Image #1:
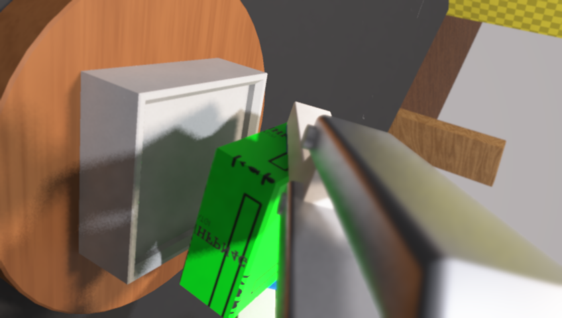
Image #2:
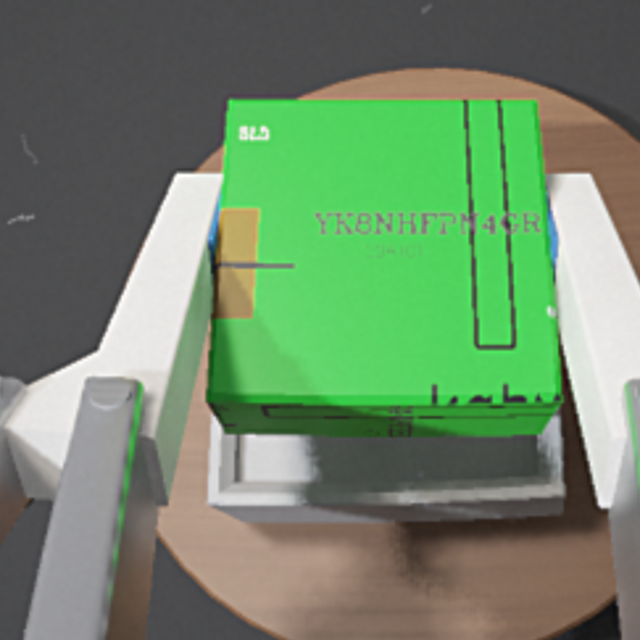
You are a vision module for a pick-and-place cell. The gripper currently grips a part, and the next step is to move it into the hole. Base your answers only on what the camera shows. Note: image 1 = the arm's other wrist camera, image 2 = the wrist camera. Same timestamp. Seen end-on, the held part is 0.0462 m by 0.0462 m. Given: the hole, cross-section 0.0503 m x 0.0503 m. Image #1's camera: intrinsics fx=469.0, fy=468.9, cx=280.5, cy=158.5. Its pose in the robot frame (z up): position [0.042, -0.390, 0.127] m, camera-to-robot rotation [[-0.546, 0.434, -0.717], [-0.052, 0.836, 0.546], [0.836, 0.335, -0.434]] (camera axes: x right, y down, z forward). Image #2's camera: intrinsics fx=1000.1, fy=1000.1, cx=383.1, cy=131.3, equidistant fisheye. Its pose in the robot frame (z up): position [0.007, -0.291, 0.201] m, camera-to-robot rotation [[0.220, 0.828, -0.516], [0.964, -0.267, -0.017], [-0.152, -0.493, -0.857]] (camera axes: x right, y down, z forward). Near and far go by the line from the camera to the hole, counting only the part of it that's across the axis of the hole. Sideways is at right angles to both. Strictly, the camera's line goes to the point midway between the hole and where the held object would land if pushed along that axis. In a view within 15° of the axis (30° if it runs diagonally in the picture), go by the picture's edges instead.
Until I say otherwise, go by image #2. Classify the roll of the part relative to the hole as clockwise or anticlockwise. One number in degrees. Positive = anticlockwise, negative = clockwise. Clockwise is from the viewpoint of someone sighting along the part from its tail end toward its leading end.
0
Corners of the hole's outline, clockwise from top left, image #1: [150, 106], [260, 85], [239, 212], [139, 268]
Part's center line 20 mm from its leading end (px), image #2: [383, 238]
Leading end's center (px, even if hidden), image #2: [383, 293]
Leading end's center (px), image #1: [243, 193]
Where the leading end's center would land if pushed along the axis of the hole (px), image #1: [206, 176]
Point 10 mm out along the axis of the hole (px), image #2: [371, 313]
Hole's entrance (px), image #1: [204, 170]
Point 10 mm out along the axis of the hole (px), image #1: [228, 181]
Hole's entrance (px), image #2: [380, 333]
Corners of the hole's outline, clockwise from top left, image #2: [245, 208], [521, 189], [538, 473], [230, 481]

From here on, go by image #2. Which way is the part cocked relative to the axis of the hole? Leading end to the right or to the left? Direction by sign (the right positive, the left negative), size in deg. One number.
-8

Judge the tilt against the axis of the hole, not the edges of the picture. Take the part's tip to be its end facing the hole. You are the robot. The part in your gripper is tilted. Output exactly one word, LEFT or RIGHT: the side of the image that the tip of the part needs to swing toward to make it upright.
RIGHT
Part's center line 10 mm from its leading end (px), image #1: [269, 209]
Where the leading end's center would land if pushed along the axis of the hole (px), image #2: [397, 323]
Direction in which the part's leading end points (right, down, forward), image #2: [0.00, 0.52, 0.86]

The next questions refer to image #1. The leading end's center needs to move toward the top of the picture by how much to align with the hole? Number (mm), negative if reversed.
1.6
